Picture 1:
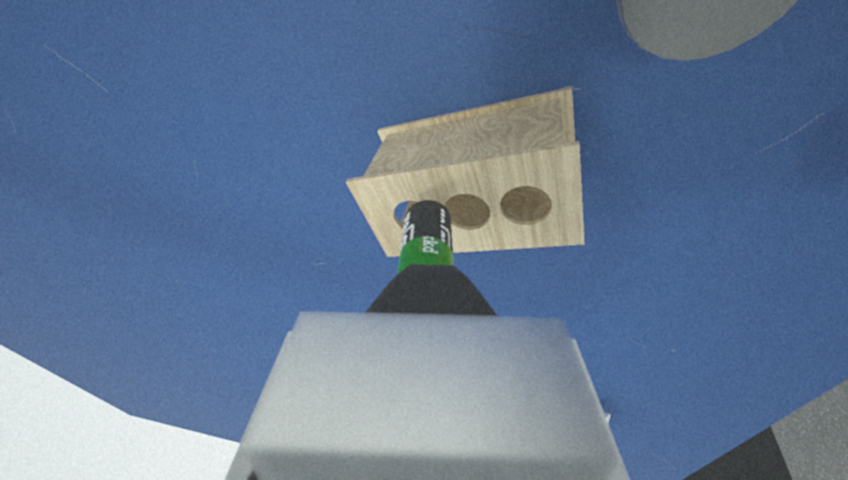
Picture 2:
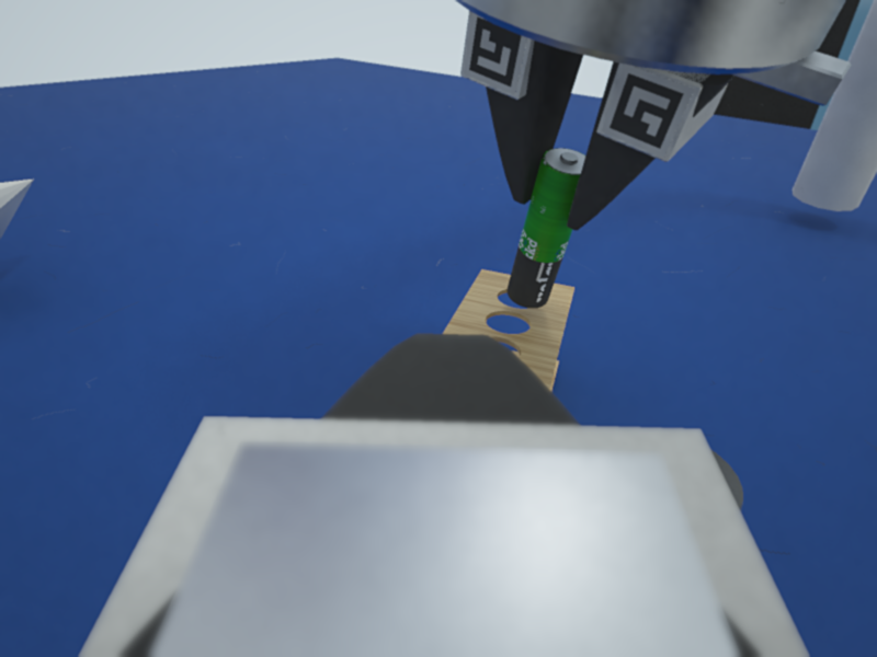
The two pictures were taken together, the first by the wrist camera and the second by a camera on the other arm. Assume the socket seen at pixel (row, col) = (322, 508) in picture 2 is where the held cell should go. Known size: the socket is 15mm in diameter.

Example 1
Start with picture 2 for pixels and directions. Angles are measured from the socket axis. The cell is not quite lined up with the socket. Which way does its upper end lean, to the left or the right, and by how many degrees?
To the right, 5°
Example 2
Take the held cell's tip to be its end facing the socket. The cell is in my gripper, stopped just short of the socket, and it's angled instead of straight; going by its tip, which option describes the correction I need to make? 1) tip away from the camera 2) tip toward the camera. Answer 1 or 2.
2
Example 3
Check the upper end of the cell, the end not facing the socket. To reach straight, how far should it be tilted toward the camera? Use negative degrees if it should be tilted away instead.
-15°
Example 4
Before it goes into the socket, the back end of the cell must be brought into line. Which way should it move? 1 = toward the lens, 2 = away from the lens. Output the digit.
2
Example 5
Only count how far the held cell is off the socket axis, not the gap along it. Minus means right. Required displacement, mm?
4.9 mm
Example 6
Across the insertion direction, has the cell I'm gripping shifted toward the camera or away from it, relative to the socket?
It has shifted away from the camera.
